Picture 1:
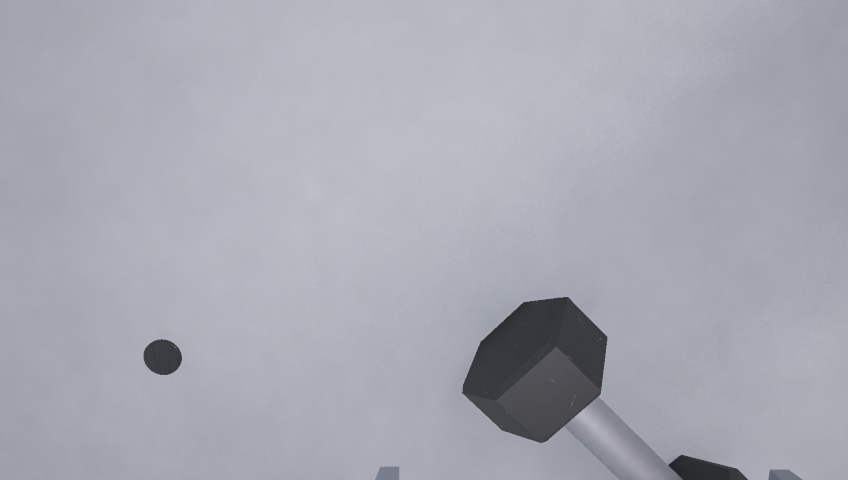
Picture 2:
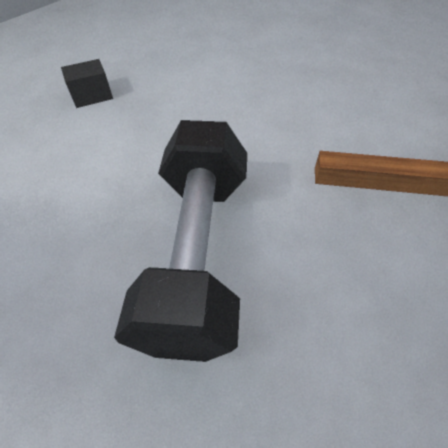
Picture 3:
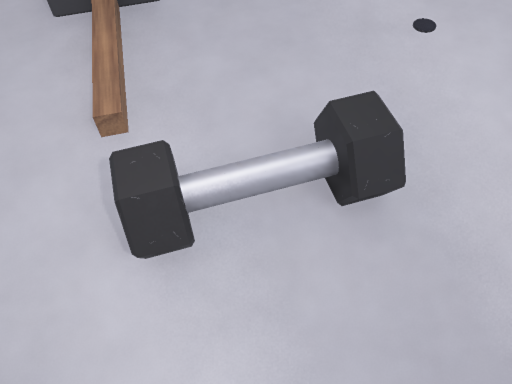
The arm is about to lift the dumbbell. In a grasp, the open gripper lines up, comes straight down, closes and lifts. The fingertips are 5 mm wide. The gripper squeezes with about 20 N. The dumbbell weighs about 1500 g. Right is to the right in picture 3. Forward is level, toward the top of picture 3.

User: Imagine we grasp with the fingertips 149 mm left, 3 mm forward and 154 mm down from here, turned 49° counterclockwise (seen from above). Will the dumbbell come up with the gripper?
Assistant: No.
